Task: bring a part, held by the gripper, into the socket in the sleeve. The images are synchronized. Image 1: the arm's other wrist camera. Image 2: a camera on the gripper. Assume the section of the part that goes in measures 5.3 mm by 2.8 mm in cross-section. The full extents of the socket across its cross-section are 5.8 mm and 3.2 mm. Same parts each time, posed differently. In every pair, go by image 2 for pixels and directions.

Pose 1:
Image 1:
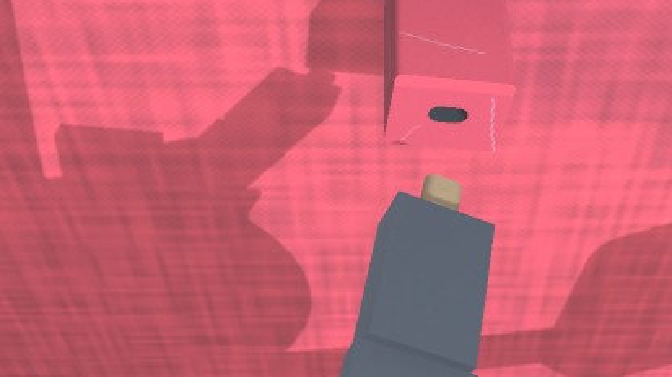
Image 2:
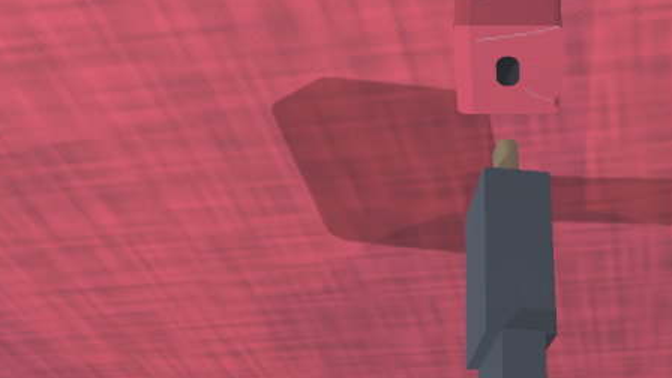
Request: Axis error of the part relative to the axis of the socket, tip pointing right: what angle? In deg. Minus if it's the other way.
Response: -1
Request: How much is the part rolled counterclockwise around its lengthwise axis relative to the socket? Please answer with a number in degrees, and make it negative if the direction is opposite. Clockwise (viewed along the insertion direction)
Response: -12
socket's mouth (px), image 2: (507, 71)
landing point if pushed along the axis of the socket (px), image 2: (505, 77)

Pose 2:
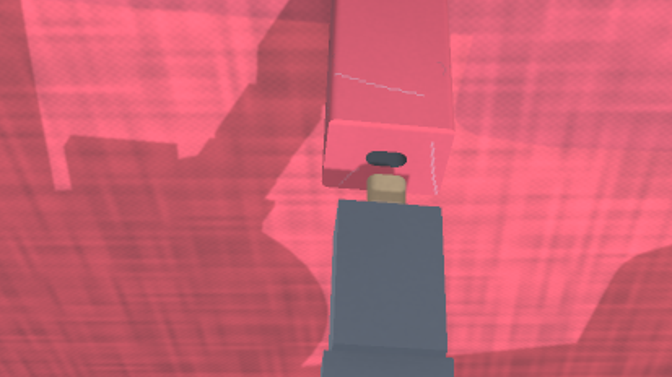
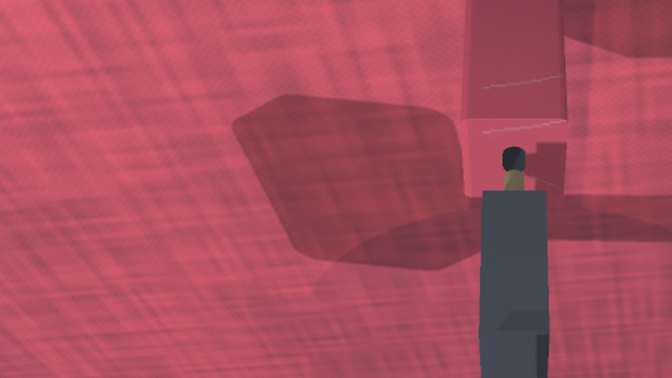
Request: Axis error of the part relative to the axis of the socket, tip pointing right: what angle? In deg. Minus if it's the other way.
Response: 0
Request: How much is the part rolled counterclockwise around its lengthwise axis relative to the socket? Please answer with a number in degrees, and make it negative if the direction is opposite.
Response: 0
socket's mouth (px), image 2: (514, 160)
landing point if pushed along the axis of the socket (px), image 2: (514, 160)

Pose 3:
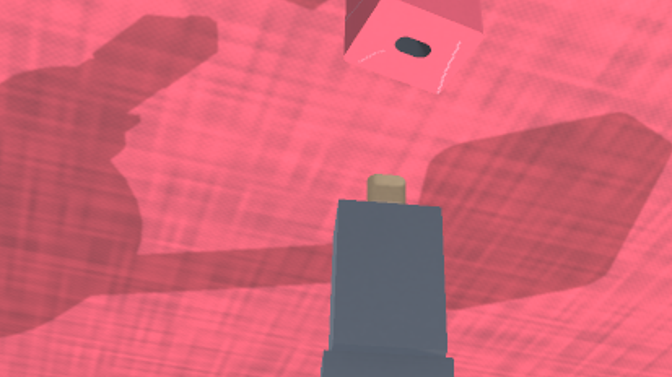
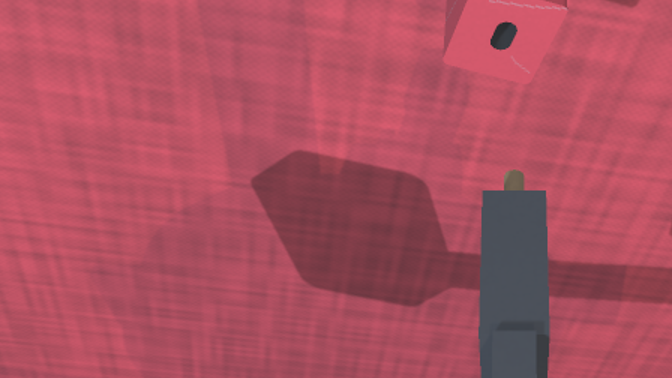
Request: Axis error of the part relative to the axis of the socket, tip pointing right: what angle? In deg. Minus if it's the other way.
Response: 0
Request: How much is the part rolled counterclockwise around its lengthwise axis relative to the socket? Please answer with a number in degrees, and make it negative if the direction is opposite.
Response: 20
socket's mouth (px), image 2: (503, 36)
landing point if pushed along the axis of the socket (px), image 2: (514, 54)

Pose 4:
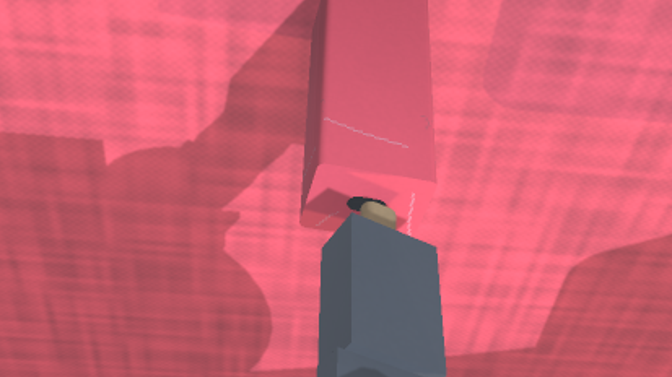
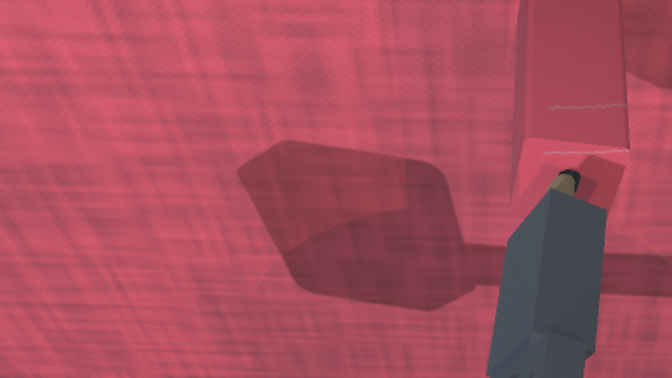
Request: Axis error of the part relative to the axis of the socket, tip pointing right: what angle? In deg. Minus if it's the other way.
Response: 5
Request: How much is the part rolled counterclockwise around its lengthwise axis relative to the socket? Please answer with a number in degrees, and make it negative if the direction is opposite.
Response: -17
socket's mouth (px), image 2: (567, 182)
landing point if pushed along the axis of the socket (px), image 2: (560, 175)

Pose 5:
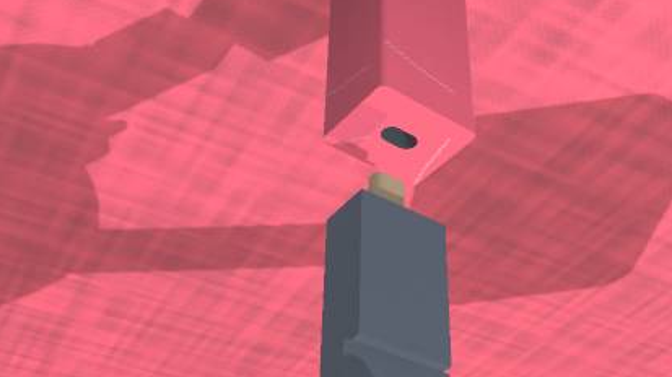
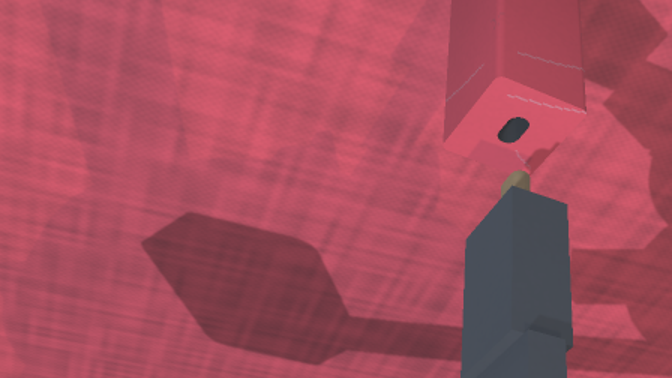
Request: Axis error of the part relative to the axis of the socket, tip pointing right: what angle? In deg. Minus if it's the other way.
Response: 0
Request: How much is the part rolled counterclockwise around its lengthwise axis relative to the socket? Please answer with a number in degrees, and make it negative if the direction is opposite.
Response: 2
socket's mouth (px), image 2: (513, 130)
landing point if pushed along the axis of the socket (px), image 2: (515, 138)
